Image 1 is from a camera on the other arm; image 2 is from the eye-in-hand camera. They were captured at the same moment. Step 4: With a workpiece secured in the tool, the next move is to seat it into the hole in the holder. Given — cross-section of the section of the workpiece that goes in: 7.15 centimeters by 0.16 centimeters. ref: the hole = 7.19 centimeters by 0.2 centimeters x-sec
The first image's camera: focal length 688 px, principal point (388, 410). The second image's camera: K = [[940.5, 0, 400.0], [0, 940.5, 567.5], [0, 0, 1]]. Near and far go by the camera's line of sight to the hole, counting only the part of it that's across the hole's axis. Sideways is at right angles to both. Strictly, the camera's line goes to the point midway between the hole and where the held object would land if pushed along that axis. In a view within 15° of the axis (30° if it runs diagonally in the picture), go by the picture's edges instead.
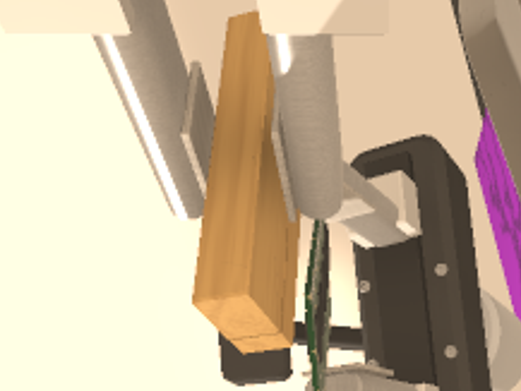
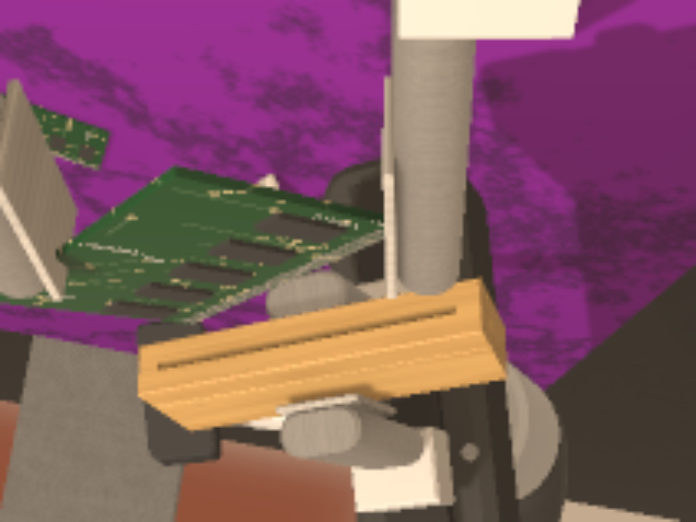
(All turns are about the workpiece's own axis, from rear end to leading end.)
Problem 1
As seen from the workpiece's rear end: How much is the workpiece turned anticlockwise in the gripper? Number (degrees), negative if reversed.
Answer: 6
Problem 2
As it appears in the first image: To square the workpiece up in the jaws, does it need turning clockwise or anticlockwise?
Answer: anticlockwise
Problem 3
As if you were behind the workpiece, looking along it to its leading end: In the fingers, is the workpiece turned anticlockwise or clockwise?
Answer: anticlockwise
